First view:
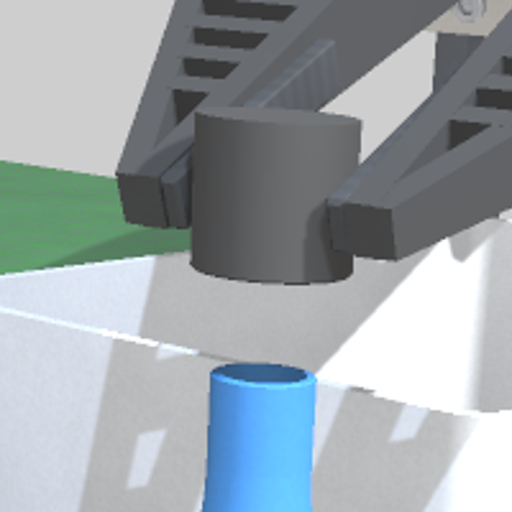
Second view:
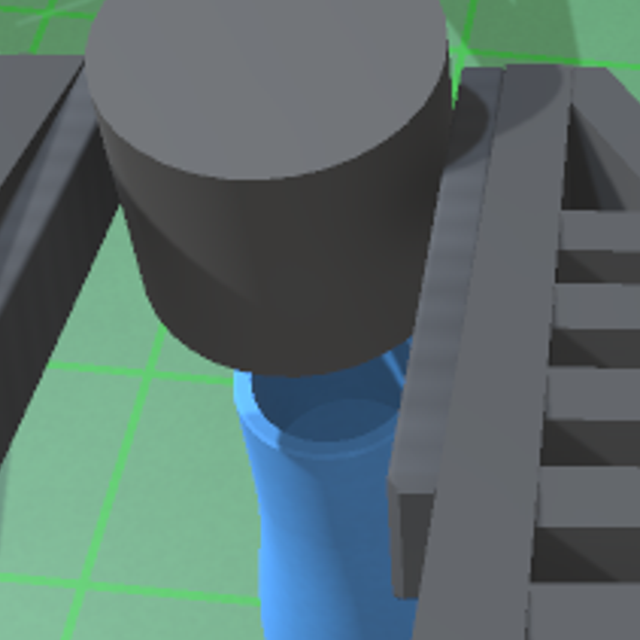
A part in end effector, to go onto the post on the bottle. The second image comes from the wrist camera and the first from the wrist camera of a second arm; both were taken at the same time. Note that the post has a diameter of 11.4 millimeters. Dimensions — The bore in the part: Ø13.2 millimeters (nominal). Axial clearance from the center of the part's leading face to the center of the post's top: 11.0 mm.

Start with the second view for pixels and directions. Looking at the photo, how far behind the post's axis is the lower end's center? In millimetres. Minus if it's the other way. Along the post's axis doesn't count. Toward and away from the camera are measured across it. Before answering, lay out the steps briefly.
The second view: lower end at x=304, y=249, post at x=333, y=373
The first view: lower end at x=271, y=271, post at x=263, y=373
Let g be the gap along the axis, d the offset away from the second view's camera, and s the offset to the right in the second view
s ≈ -0.4 mm
In the second view it looks 6.8 mm out along the axis: 0.58 g + 0.81 d = 6.8
In the first view it looks 10.7 mm out along the axis: 0.98 g - 0.2 d + 0.05 s = 10.7
Solving: g = 11.0 mm, d = 0.5 mm
Answer: 0.5
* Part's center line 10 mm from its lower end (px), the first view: x=276, y=173
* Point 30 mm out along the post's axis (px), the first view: x=277, y=81
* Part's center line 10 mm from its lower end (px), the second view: x=282, y=123
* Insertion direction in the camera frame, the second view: [-0.05, 0.63, 0.78]
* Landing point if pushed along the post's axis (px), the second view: x=325, y=369
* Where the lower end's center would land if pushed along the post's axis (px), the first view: x=266, y=375
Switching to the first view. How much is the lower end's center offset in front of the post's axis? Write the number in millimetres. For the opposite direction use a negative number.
0.5
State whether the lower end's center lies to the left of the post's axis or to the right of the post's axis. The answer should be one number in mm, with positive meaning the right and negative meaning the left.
0.3
